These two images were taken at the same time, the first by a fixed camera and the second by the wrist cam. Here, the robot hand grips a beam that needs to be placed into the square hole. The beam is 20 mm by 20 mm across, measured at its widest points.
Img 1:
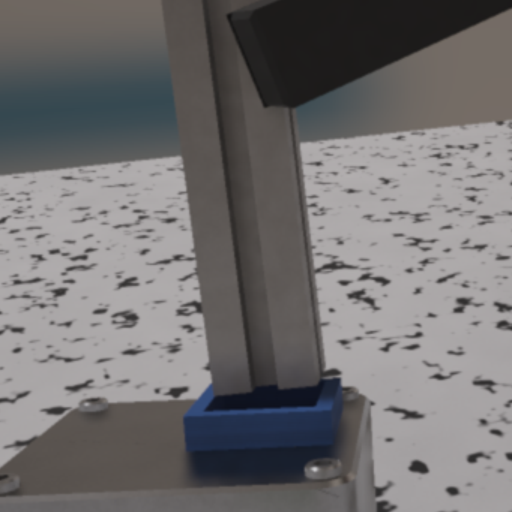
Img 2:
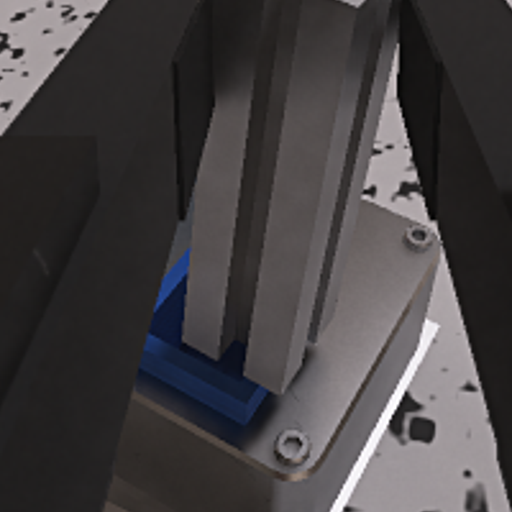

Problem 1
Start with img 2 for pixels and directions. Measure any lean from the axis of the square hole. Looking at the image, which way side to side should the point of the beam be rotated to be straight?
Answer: Right
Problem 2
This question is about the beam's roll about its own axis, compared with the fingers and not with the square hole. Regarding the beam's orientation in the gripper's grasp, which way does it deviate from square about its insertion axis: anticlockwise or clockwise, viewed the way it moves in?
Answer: Clockwise
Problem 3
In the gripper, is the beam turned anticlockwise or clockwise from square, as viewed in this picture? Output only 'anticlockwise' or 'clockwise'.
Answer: clockwise
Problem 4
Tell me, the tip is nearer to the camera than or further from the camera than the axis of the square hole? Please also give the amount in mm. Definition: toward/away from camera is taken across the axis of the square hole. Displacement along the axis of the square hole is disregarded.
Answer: Nearer, 3.9 mm
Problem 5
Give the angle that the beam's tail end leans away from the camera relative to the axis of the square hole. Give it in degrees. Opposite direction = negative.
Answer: 2
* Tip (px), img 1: (272, 380)
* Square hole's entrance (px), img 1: (267, 395)
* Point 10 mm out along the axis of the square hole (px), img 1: (263, 345)
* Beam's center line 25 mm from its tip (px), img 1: (257, 258)
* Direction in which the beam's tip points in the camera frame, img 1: [0.10, 0.99, 0.14]
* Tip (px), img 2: (259, 328)
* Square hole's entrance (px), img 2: (221, 312)
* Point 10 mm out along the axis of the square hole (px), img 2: (222, 278)
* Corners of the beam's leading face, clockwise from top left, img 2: (241, 268), (333, 316), (280, 396), (181, 341)
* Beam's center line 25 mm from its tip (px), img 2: (275, 232)
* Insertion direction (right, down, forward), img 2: [-0.07, 0.78, 0.62]
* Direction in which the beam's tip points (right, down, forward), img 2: [-0.13, 0.80, 0.59]
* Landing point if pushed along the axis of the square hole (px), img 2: (259, 332)
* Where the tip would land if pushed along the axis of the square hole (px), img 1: (272, 386)
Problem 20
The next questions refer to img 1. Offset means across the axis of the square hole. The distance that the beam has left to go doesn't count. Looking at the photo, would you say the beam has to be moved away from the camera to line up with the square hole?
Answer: No
